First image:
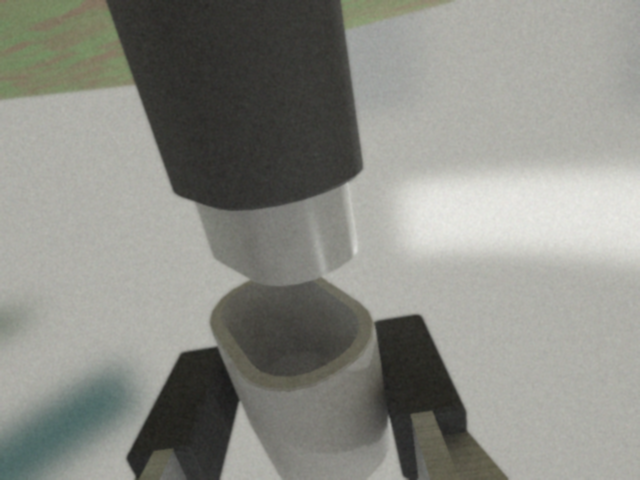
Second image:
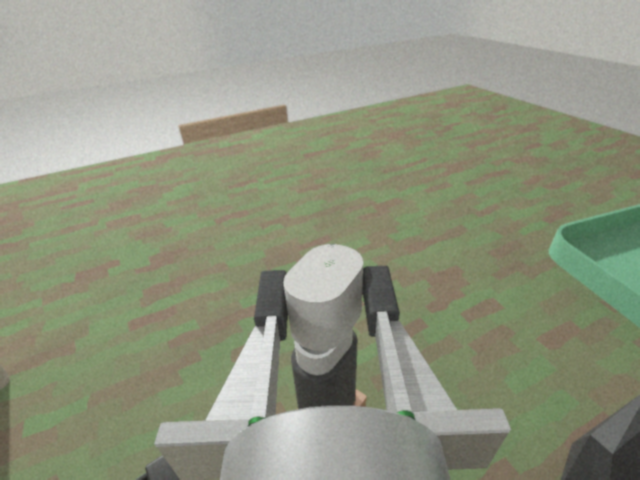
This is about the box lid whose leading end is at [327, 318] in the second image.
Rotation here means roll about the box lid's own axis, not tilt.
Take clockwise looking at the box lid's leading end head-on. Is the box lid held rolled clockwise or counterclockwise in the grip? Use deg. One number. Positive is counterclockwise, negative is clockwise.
32
